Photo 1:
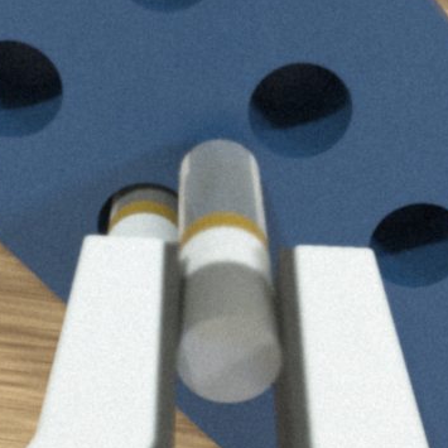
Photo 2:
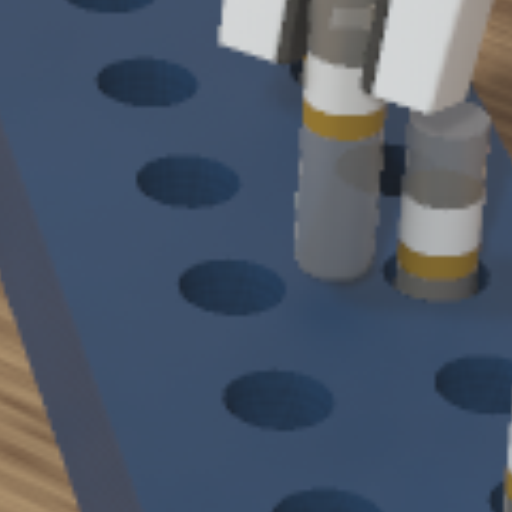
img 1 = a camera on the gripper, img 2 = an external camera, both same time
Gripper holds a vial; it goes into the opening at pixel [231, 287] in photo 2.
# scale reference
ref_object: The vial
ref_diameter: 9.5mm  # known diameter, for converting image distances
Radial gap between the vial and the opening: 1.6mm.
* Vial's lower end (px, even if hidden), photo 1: (219, 171)
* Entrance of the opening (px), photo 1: (300, 111)
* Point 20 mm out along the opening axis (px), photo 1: (316, 187)
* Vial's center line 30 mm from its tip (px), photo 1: (226, 308)
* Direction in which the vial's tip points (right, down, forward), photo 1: [0.01, -0.45, 0.89]
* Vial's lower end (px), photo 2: (333, 261)
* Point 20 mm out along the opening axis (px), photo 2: (241, 139)
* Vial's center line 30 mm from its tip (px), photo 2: (349, 37)
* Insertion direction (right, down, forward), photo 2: [-0.06, 0.86, 0.50]
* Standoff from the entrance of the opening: 4 mm
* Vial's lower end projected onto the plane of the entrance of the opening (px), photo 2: (331, 287)
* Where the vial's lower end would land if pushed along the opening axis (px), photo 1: (218, 158)
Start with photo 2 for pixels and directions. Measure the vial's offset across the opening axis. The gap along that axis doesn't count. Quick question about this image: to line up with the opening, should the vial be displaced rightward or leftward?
It should be displaced leftward.
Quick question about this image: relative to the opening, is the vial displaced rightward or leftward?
It's displaced rightward.
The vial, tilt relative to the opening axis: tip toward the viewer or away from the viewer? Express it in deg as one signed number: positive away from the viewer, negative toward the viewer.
0
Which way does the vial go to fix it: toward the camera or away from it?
Toward the camera, 2 mm.
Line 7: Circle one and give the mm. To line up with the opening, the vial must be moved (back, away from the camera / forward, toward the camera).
Forward, toward the camera, 2 mm
